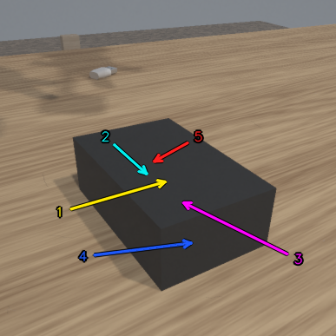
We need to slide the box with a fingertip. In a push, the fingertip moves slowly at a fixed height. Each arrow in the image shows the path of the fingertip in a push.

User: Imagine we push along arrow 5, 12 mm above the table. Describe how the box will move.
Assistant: It slides, and turns counterclockwise by about 15° (seen from above).
